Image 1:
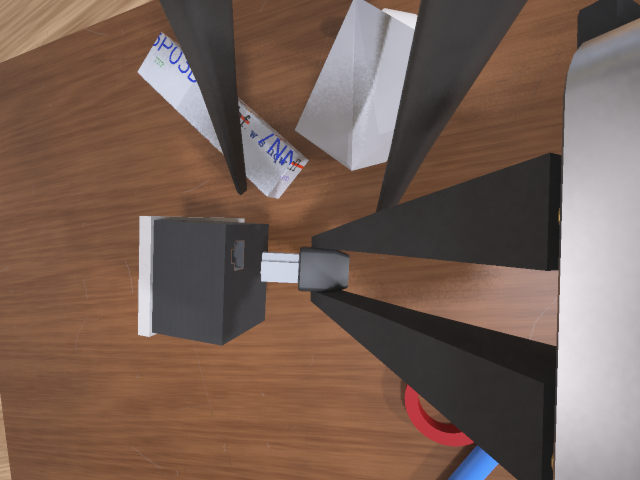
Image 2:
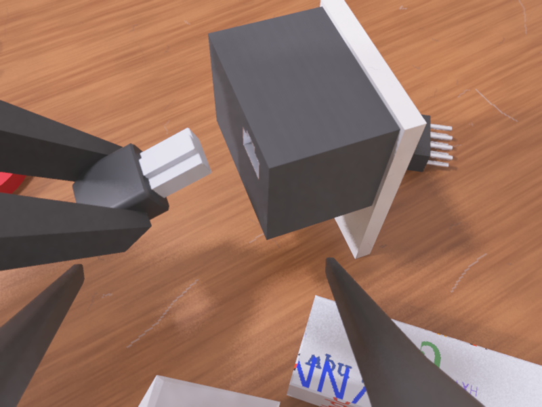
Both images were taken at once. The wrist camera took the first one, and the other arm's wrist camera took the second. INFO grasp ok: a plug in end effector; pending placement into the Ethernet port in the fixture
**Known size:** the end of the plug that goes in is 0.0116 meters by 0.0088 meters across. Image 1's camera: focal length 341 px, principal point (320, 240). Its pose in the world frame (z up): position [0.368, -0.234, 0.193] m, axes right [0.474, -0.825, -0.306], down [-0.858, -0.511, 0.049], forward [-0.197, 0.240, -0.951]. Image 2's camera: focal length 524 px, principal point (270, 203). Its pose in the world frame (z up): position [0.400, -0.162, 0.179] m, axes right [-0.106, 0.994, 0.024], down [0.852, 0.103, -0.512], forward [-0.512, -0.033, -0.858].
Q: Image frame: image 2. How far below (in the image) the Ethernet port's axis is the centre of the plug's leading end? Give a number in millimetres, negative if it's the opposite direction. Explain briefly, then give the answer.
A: Leading end at (200, 150), Ethernet port at (250, 153)
Gap along the axis ≈ 12.9 mm
Pushed straight in, it lands at (246, 137)
Its miss has a component of 16.6 px toward the top of the picture
Scale that way ≈ 3.75 px/mm
Offset = 16.6 / 3.75 = 4.4 mm
=> -4.4
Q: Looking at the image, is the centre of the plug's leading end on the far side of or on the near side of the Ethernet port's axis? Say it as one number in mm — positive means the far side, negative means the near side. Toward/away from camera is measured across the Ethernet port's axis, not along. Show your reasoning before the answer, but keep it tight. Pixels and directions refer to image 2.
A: Image 2: leading end at (200, 150), Ethernet port at (250, 153)
Image 1: leading end at (262, 266), Ethernet port at (239, 255)
Let g be the gap along the axis, d the offset away from image 2's camera, and s the offset downward in image 2
s ≈ -4.4 mm
In image 2 it looks 12.5 mm out along the axis: 0.98 g + 0.19 d = 12.5
In image 1 it looks 3.6 mm across the axis (down is positive): 0.46 d - 0.89 s = 3.6
Solving: g = 12.9 mm, d = -0.7 mm
=> -0.7
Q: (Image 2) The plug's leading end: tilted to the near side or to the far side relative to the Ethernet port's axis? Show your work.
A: If it were straight, the plug would be seen about 84° from end-on
It's seen about 101° from end-on
Its back end leans 101 - 84 = 17° to the far side, so its leading end points to the near side
=> Near side
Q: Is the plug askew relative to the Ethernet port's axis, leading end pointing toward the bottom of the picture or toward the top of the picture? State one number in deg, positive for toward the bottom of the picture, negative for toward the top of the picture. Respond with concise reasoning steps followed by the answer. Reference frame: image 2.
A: Leading end at (200, 150)
30 mm back along its center line: (103, 201)
If it were straight, that would be at (85, 182)
The difference has a component of 23.4 px toward the bottom of the picture
At about 3.87 px/mm, that's 23.4 / 3.87 = 6.0 mm
Its back end leans asin(6.0 / 30) = 12° that way, so its leading end points toward the top of the picture
=> -12
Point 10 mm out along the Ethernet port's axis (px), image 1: (260, 257)
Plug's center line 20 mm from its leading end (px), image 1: (311, 268)
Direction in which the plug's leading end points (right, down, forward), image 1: [-1.00, -0.05, -0.05]
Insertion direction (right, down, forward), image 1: [-0.95, -0.07, 0.30]
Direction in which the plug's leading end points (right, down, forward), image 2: [0.89, -0.45, -0.12]
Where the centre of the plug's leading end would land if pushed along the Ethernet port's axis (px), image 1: (235, 263)
